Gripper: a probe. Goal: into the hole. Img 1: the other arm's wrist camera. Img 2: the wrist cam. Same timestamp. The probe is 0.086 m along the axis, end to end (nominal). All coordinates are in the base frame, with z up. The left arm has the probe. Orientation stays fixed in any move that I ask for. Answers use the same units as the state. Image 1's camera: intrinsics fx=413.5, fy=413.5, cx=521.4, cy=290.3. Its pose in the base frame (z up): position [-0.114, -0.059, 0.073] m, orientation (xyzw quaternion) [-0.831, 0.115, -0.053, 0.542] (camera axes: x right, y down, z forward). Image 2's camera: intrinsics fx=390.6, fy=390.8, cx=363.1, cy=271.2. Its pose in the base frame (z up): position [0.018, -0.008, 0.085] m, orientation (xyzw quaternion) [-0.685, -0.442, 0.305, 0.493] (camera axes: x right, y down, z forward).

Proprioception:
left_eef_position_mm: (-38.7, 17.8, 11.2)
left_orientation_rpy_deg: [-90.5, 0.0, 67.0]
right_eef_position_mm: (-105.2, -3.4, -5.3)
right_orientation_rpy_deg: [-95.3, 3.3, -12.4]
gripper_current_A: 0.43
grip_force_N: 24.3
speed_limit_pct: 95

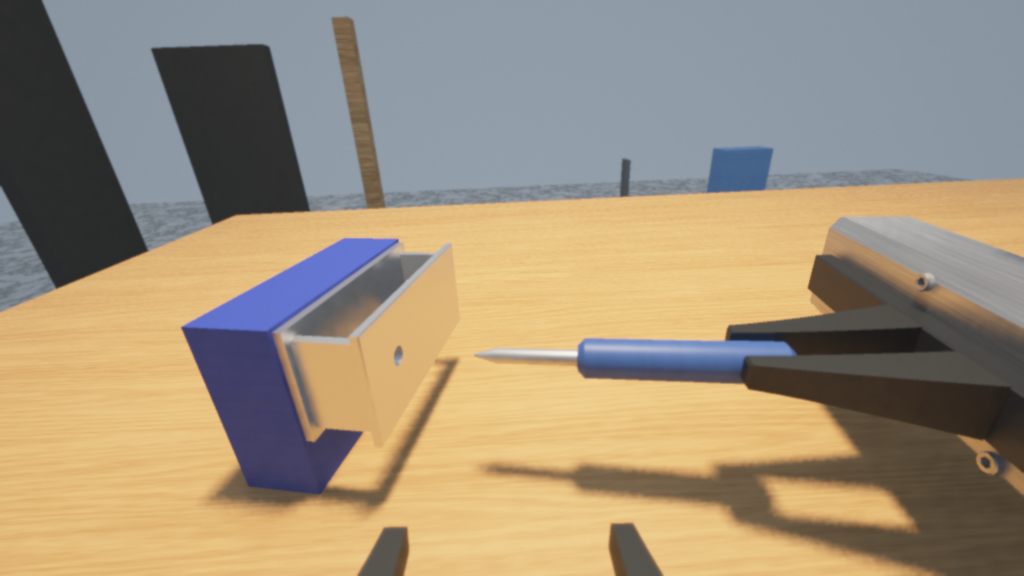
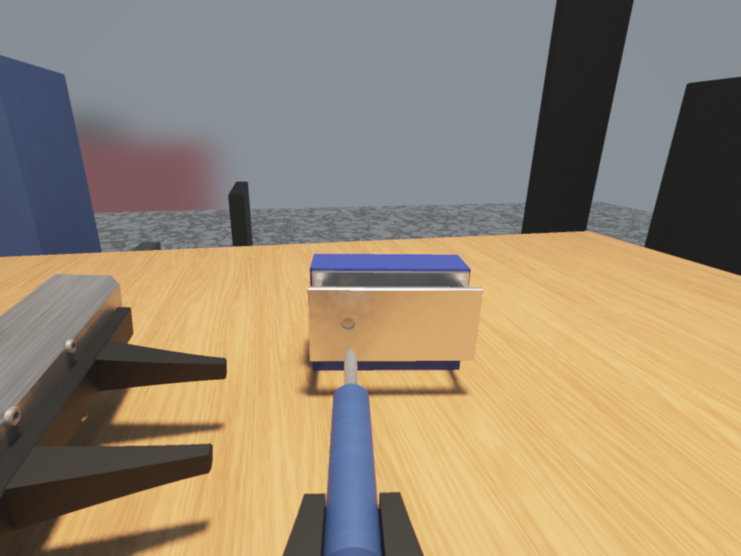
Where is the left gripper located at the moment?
(-38.7, 17.8, 11.2)
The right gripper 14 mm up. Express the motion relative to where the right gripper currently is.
(0.0, 0.0, 14.0)
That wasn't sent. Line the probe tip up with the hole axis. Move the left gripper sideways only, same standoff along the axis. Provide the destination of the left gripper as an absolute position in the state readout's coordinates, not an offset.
(-39.1, 16.9, 10.1)
